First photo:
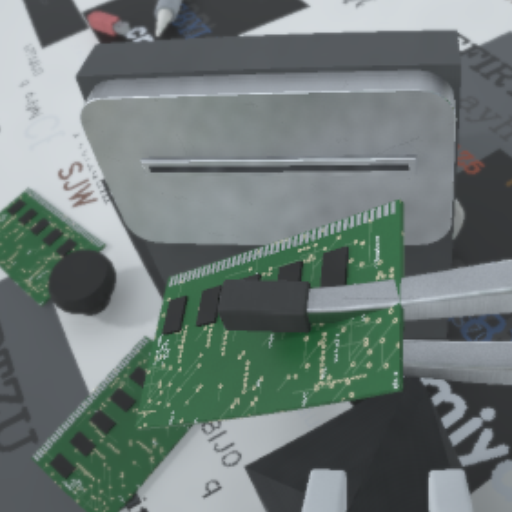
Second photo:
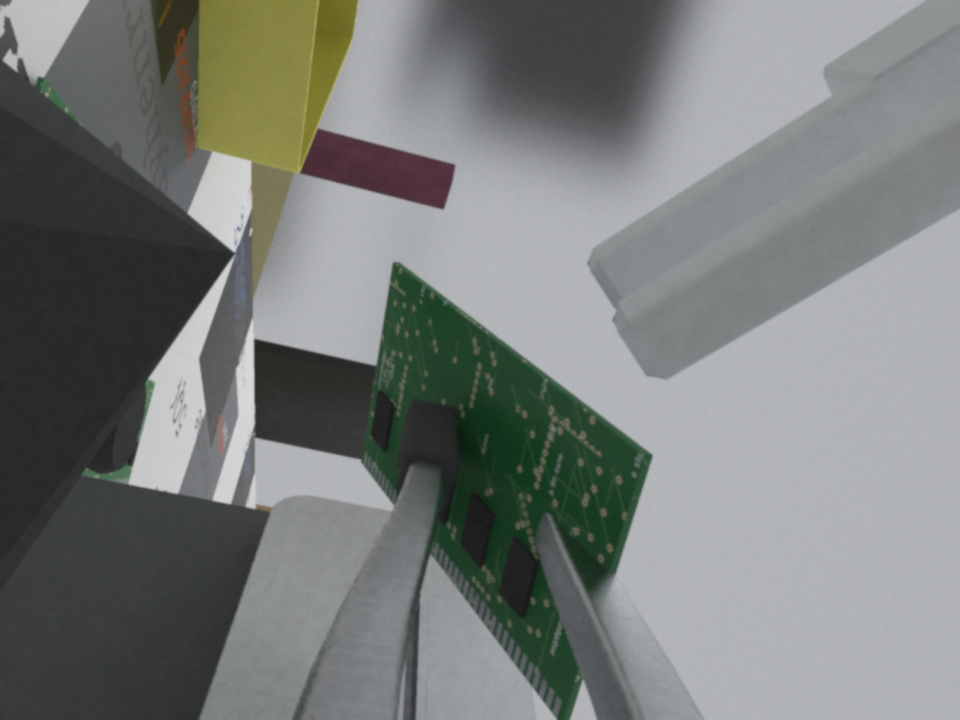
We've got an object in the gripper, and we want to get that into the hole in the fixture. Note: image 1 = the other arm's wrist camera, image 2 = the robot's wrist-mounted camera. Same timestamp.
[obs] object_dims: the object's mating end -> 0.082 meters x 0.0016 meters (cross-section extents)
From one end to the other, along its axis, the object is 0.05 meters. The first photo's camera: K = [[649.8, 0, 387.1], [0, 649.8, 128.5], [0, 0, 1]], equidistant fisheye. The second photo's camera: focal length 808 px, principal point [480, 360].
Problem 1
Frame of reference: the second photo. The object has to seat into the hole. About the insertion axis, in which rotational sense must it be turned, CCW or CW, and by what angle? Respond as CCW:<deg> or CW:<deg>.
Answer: CW:28
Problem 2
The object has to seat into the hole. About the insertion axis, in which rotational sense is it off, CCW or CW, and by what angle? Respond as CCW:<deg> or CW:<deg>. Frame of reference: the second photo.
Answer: CCW:28
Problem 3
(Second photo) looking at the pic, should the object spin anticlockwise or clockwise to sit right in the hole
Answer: clockwise
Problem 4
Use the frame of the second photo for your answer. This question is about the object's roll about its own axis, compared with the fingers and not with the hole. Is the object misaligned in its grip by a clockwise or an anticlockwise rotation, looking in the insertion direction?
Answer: Anticlockwise
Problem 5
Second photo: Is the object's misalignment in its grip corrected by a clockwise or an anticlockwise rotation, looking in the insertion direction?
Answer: Clockwise
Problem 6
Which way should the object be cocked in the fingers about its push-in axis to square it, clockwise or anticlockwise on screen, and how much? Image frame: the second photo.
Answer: clockwise, 28°
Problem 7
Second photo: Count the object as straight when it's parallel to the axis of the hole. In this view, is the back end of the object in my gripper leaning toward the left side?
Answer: Yes
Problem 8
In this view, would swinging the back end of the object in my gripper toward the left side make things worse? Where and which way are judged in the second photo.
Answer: Yes
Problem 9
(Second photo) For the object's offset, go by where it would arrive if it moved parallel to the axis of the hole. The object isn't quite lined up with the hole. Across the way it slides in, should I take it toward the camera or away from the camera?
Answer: away
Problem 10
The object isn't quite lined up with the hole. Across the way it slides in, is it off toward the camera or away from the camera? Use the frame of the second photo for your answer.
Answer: toward
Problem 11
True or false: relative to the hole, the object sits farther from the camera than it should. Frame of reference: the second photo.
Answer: False
